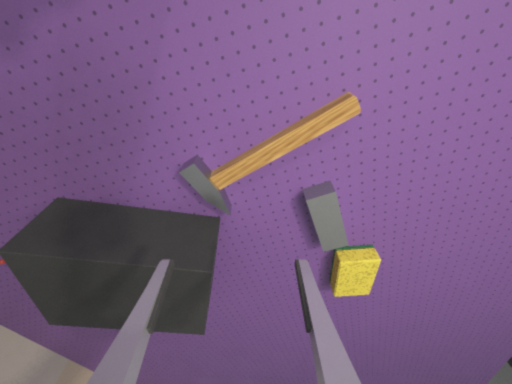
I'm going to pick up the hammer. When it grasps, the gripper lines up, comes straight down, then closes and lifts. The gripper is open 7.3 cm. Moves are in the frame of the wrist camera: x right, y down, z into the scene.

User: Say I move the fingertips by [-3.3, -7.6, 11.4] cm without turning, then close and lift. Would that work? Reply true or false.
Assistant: false

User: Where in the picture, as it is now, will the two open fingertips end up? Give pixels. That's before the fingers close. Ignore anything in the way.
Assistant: [180, 160] and [247, 161]

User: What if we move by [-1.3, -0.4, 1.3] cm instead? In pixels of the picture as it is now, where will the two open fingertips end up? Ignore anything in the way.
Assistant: [161, 250] and [271, 250]

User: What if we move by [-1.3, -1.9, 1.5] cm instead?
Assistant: [162, 226] and [271, 226]

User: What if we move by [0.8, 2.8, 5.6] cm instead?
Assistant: [206, 274] and [293, 274]

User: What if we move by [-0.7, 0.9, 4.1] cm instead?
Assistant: [183, 257] and [276, 257]
